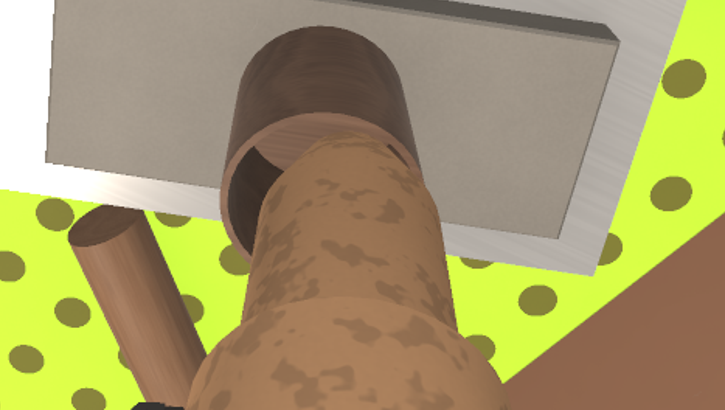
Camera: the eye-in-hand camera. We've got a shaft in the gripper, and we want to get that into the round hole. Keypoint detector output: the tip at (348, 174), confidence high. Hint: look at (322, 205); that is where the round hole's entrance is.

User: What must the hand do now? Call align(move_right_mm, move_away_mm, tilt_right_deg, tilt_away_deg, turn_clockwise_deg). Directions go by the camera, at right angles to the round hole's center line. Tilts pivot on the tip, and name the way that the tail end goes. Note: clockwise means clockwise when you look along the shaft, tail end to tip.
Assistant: align(-4.4, 6.5, 2, 0, 0)

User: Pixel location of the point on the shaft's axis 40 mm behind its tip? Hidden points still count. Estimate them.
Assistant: (347, 350)

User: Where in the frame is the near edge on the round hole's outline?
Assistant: (317, 120)

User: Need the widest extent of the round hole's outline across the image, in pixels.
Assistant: 191 px

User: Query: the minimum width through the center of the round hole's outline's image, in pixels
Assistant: 164 px

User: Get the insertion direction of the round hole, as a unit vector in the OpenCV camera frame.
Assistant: [0.05, -0.37, 0.93]

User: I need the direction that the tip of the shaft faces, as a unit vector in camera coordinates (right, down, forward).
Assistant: [0.09, -0.37, 0.92]

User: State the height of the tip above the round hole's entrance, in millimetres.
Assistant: 2 mm

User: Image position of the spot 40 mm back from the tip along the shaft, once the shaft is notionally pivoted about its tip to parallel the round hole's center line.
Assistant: (362, 350)

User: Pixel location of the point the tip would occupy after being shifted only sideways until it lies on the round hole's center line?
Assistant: (322, 211)

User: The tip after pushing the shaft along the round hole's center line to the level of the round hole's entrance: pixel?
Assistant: (348, 169)

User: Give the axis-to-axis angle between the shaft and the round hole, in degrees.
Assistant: 2°
